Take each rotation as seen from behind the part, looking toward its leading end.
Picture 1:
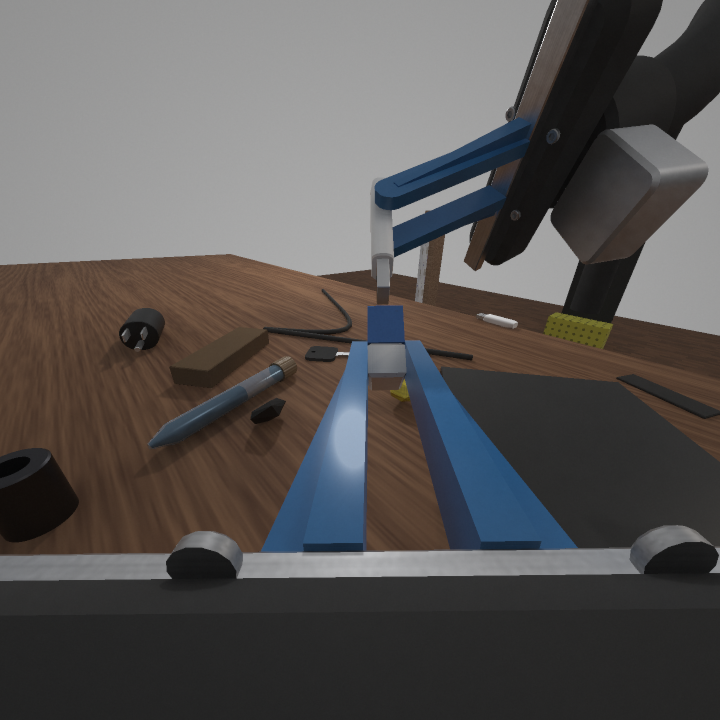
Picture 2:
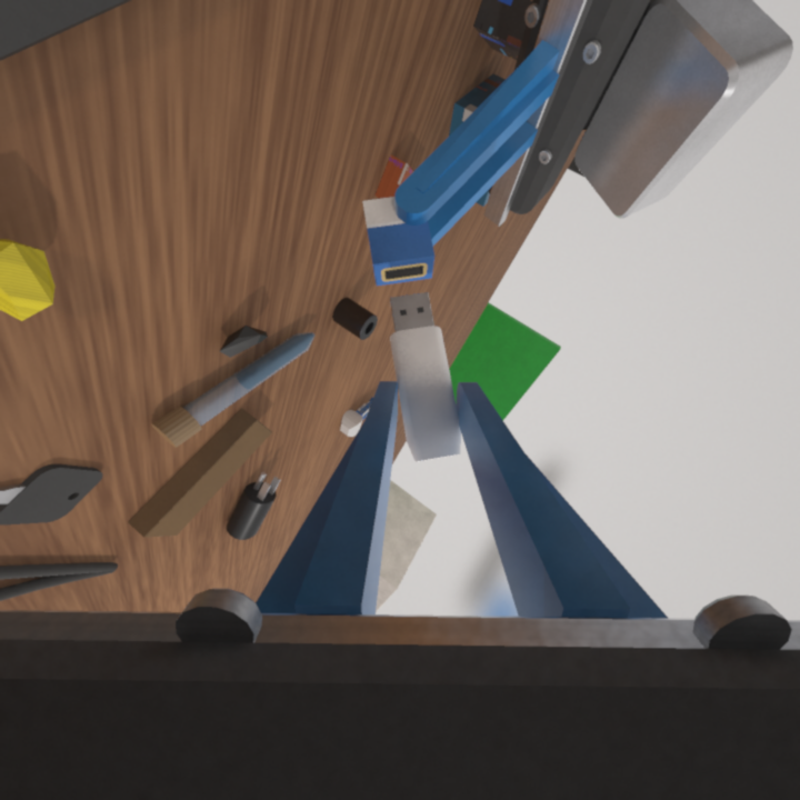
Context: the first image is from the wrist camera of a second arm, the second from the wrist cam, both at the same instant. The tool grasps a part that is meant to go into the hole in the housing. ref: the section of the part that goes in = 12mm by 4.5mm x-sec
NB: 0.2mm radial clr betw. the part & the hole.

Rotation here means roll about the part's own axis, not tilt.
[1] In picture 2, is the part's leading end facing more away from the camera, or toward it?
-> away
